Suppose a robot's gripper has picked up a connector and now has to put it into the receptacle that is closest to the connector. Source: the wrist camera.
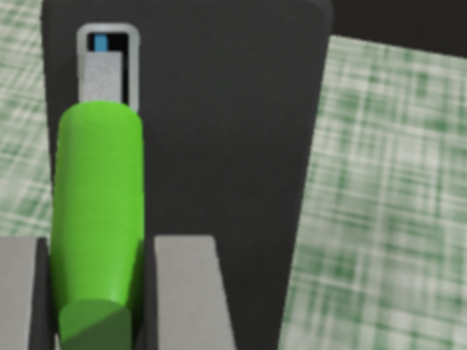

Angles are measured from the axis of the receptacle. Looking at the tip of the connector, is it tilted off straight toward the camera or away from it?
Toward

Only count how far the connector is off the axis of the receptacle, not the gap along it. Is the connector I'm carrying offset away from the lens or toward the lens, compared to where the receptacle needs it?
It's offset away from the lens.

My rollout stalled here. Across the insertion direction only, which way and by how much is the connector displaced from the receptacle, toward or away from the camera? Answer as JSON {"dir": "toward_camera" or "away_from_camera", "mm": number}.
{"dir": "away_from_camera", "mm": 2.1}

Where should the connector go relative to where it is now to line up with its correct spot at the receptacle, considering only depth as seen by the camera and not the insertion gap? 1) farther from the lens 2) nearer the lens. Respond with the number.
2
